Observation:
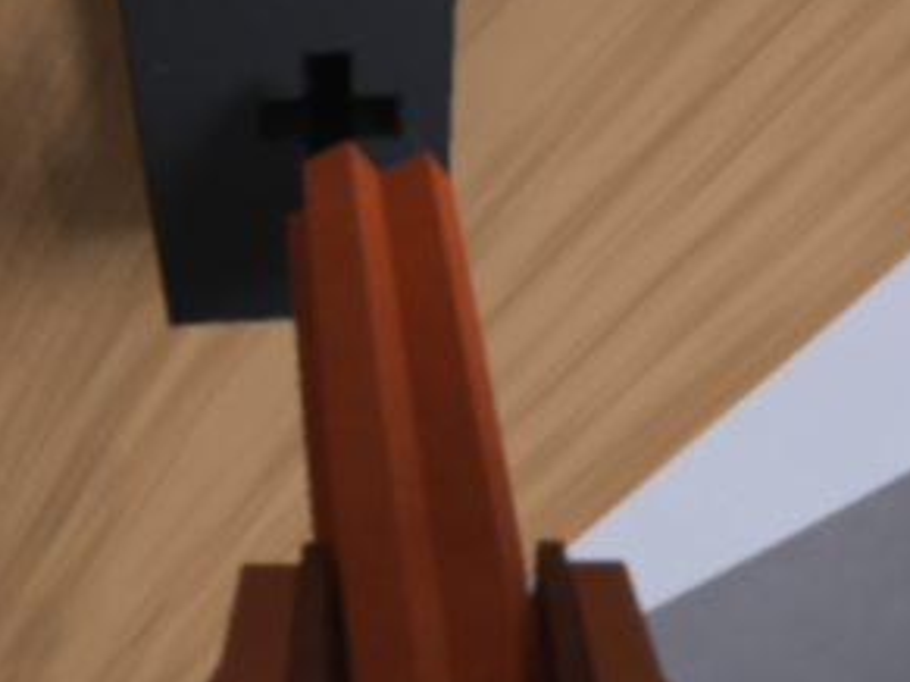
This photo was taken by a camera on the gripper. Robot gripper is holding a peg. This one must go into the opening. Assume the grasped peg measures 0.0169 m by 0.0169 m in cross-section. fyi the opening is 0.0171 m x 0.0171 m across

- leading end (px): [367, 198]
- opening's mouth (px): [328, 118]
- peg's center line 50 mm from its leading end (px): [430, 653]
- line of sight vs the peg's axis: 46.2°
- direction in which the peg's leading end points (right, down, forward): [-0.13, -0.91, 0.38]
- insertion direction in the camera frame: [-0.07, -0.76, 0.64]
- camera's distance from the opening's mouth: 12.8 cm
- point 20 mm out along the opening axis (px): [325, 197]
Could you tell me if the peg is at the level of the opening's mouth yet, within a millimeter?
no
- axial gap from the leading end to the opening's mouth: 19 mm
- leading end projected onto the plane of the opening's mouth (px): [364, 122]
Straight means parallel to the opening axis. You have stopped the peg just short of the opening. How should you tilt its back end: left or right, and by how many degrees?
Left, 4.5°
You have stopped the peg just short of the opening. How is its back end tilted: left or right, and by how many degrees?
Right, 4.5°
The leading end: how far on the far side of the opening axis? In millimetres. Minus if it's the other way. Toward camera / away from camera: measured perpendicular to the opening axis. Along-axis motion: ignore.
1
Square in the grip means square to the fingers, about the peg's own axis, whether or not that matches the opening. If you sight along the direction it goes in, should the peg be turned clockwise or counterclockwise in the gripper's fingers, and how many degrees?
Clockwise, 28.5 degrees
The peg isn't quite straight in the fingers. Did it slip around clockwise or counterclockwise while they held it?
It slipped around counterclockwise, 28.5 degrees.
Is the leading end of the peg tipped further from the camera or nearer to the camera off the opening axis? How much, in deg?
nearer, 17.0°
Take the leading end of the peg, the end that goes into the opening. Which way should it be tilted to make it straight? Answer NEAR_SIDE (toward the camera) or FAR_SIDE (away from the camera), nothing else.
FAR_SIDE
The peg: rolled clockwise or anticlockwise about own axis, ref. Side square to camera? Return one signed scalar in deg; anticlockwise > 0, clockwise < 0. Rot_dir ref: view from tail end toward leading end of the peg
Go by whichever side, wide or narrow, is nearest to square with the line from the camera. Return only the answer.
24.6
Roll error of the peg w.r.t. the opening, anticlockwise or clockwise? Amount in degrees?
anticlockwise, 30.0°
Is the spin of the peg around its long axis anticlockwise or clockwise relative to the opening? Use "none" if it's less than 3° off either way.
anticlockwise
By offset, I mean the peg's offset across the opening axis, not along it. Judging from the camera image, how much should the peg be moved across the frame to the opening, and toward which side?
4 mm toward the left
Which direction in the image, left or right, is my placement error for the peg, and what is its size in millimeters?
Right, 4 mm
